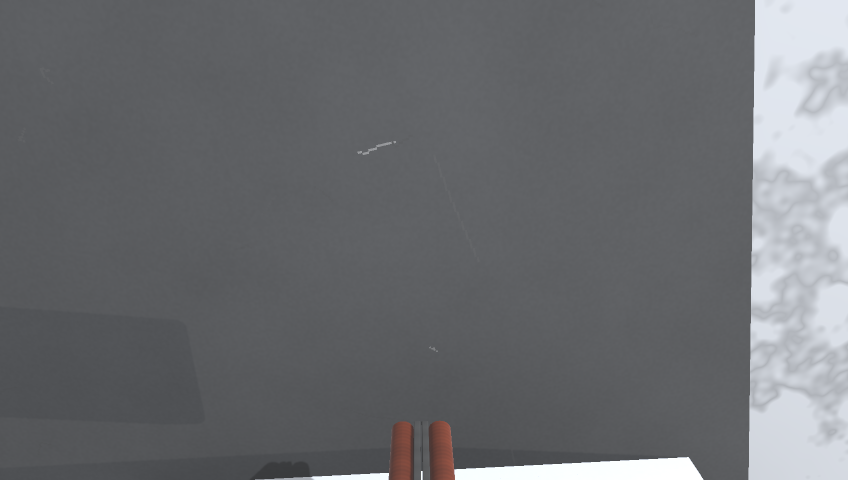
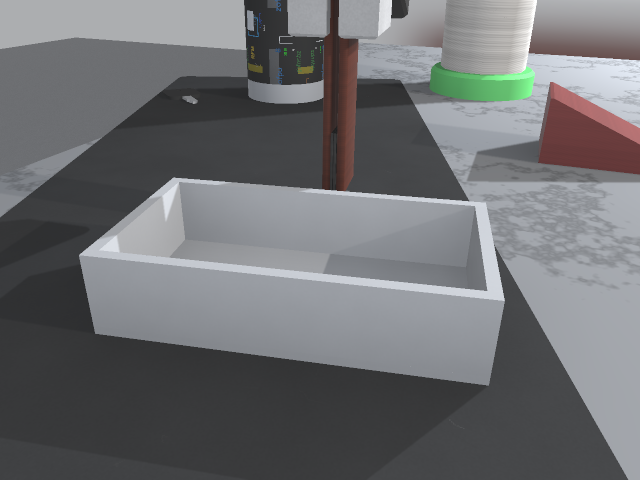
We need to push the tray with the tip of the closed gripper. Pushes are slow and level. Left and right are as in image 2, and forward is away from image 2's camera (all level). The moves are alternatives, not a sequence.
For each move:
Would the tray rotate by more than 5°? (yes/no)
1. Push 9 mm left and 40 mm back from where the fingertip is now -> no
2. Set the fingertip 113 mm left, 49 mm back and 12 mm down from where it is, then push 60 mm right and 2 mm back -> no
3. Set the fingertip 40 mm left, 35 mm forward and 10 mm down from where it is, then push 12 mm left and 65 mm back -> yes
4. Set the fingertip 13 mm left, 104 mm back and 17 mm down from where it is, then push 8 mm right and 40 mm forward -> yes
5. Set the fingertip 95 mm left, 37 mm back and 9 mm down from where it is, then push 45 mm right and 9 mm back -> no
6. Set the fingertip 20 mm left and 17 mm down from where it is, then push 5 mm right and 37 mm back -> no
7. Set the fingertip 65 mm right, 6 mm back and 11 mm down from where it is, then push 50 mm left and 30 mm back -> yes
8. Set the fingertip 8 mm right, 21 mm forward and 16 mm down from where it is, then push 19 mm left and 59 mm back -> no
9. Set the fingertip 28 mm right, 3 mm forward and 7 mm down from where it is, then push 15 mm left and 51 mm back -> yes
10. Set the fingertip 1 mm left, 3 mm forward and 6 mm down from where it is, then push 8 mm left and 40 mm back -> no
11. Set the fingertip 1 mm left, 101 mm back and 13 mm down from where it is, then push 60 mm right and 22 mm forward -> yes
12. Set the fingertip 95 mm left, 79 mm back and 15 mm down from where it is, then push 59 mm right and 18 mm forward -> no
